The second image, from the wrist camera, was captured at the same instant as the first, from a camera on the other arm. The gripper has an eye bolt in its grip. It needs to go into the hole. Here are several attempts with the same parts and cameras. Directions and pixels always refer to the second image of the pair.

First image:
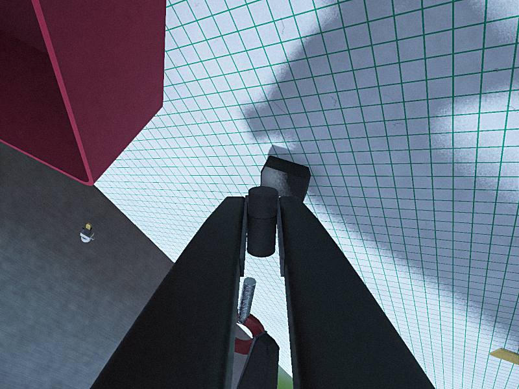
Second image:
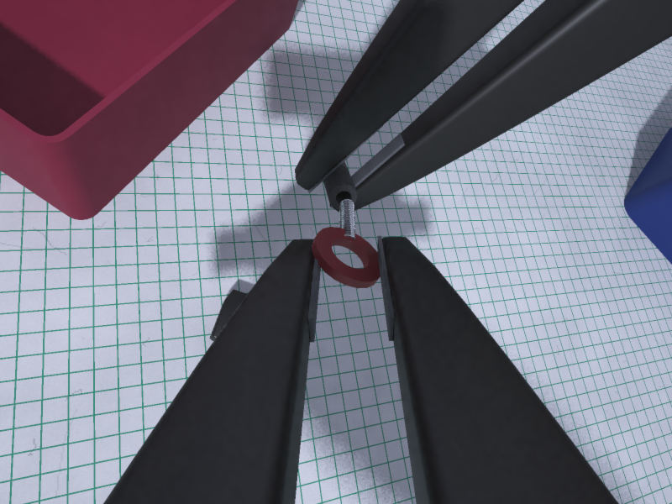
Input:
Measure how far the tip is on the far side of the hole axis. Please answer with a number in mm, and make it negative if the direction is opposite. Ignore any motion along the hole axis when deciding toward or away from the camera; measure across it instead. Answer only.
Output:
-4.4

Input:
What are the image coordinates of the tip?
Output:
[346, 204]

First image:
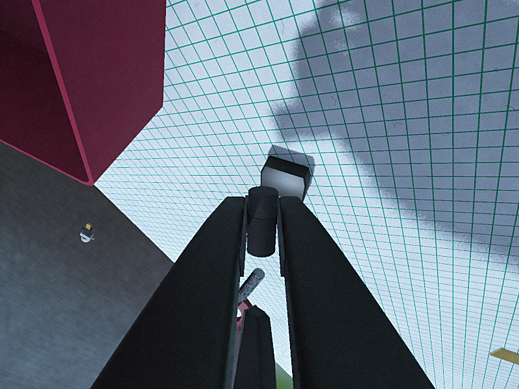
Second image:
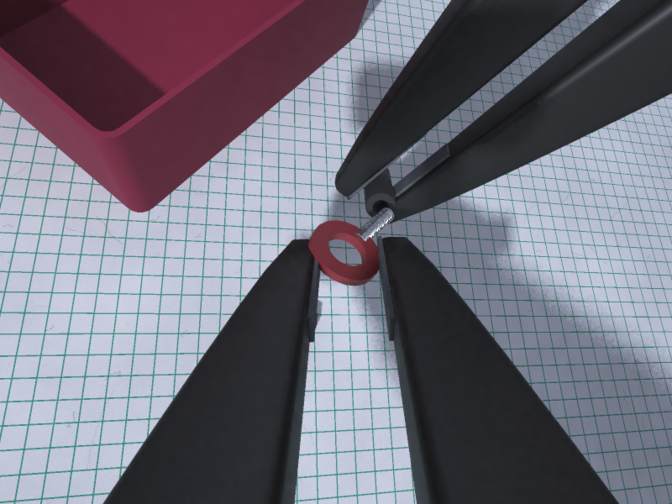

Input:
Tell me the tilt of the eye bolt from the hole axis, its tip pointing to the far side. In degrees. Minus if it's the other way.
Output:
11

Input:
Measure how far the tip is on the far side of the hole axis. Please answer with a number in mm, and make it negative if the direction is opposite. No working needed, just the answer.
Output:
-1.7

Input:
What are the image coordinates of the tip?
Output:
[387, 214]
